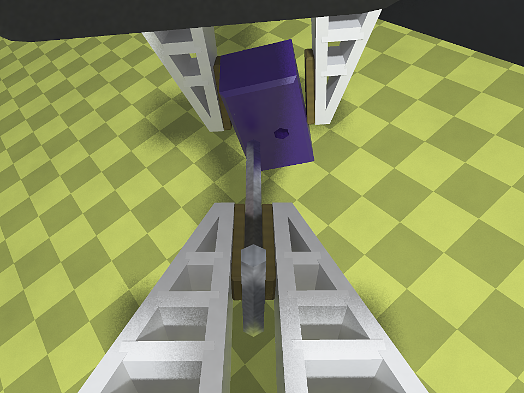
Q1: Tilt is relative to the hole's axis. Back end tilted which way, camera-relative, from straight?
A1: Toward the camera.

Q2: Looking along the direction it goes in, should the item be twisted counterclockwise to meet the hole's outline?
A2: Yes.

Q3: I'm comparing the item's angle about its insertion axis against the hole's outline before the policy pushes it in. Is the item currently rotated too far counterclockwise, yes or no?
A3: No.

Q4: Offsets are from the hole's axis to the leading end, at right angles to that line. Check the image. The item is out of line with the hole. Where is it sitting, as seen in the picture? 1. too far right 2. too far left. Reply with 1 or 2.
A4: 2

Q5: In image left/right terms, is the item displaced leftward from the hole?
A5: Yes

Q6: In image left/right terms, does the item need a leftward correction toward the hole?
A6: No
